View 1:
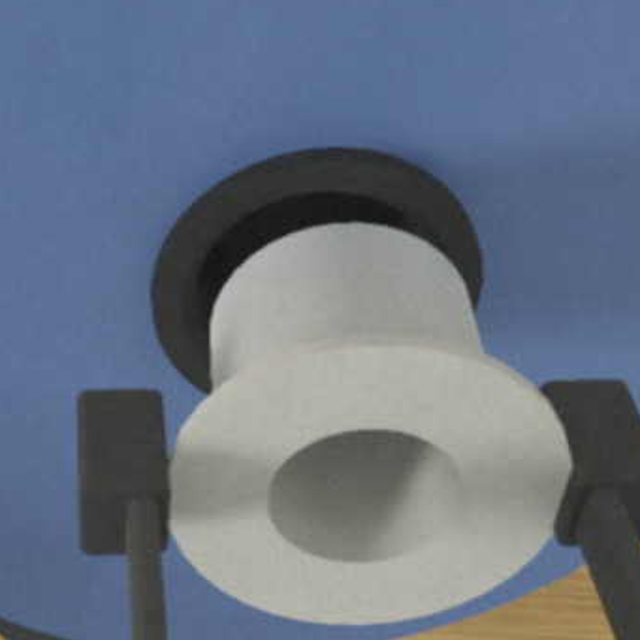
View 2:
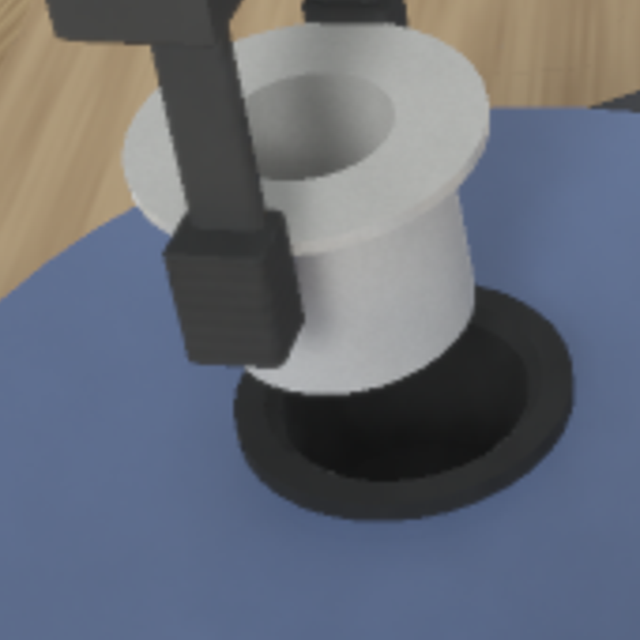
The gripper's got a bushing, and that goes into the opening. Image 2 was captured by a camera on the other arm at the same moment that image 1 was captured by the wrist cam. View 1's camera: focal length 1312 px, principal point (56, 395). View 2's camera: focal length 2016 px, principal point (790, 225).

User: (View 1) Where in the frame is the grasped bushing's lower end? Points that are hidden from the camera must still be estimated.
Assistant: (338, 329)
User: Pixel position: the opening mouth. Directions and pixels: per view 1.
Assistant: (315, 299)
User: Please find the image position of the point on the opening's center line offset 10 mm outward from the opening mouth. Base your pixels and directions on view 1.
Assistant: (326, 344)
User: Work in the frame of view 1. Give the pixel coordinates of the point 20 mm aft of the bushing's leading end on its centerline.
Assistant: (353, 431)
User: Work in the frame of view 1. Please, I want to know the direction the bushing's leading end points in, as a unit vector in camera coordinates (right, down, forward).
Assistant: [0.07, -0.66, 0.75]
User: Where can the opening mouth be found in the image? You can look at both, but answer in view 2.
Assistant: (404, 385)
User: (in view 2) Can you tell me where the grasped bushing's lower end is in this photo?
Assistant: (351, 305)
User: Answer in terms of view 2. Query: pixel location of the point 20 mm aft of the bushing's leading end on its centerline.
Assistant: (324, 194)
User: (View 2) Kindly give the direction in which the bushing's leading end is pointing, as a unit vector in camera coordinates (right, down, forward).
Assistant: [0.04, 0.76, 0.65]
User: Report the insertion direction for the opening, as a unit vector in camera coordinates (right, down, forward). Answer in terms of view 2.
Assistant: [0.00, 0.80, 0.60]
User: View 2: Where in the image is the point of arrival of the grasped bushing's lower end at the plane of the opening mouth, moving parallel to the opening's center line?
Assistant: (364, 380)
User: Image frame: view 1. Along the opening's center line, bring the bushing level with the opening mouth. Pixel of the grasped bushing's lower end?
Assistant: (323, 266)
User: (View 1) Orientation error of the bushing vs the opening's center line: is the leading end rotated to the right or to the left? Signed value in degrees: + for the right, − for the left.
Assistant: 3
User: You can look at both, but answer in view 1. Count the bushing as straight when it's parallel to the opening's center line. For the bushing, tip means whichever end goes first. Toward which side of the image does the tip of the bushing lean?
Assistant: Right
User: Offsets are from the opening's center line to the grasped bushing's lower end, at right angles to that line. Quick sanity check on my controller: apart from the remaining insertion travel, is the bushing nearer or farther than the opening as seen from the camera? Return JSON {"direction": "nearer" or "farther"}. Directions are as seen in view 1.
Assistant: {"direction": "nearer"}
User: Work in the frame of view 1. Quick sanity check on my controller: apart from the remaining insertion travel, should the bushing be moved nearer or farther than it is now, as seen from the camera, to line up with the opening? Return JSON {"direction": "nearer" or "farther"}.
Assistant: {"direction": "farther"}
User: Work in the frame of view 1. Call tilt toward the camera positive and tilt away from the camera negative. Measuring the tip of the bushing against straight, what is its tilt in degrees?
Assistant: -2°
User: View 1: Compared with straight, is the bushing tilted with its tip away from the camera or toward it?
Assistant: It's tilted with its tip away from the camera.
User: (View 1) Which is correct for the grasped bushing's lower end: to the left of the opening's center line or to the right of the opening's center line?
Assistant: right
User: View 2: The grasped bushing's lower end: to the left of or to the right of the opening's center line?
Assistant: left
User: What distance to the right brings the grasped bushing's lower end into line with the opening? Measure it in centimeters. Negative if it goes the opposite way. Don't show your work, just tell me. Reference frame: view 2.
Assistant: 0.5
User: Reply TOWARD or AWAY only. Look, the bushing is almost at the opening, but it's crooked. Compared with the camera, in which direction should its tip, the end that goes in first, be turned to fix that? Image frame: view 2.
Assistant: TOWARD
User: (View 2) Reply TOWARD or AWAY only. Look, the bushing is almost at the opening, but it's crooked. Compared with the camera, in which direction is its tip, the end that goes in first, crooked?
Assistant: AWAY
